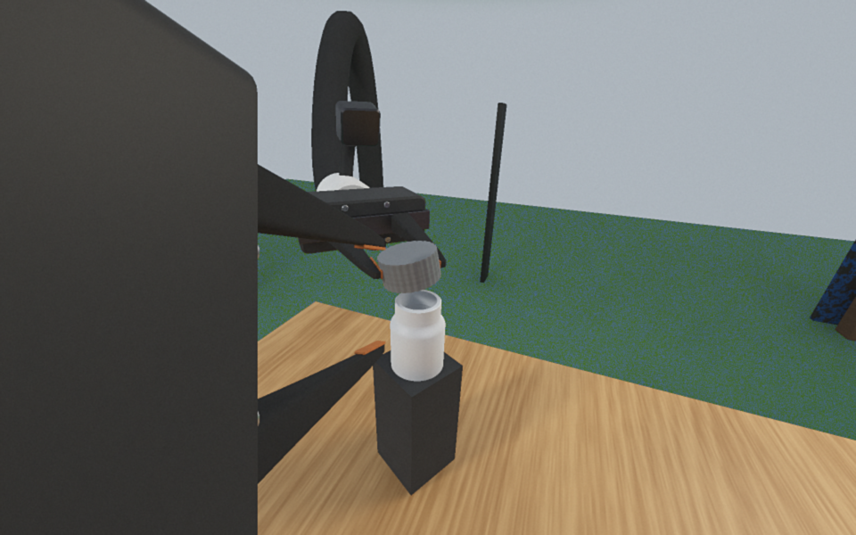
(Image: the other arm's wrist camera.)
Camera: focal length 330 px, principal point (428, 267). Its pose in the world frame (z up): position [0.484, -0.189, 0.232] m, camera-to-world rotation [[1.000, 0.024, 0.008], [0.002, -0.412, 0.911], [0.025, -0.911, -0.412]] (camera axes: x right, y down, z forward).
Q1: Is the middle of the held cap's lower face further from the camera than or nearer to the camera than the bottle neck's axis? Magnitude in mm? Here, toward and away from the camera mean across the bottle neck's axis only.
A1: 8 mm further
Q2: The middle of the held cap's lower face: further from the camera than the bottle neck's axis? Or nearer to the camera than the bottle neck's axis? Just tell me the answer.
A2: Further
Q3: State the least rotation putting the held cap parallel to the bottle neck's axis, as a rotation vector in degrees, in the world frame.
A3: [-1, 11, 0]
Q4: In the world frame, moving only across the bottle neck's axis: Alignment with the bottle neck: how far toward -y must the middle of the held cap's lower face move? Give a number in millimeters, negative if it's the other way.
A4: 8
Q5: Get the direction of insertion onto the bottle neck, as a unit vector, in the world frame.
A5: [0.00, 0.00, -1.00]
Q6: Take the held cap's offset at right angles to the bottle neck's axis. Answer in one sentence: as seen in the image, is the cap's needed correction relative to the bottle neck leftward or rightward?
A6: Its needed correction is rightward.
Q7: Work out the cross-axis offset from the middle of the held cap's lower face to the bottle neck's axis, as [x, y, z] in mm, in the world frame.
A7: [3.9, -7.6, 0.0]
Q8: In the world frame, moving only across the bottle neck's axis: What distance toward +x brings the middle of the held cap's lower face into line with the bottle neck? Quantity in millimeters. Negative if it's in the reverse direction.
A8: 4
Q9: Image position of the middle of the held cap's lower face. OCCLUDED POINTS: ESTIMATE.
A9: (412, 278)
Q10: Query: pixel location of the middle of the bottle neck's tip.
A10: (418, 299)
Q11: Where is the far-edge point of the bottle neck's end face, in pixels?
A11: (418, 289)
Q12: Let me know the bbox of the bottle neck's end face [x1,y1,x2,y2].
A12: [395, 289, 440, 311]
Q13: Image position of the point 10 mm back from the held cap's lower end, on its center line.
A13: (409, 263)
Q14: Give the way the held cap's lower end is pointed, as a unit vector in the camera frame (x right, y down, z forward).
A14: [0.16, 0.90, 0.42]
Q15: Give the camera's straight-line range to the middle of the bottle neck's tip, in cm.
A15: 19.5 cm
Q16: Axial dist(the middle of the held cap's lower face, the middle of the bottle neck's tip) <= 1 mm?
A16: No
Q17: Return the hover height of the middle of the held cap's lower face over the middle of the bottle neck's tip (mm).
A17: 10
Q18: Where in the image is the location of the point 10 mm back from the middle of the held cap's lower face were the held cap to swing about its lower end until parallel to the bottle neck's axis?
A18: (412, 263)
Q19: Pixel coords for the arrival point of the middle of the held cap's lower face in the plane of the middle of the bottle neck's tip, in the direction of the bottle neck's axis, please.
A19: (412, 293)
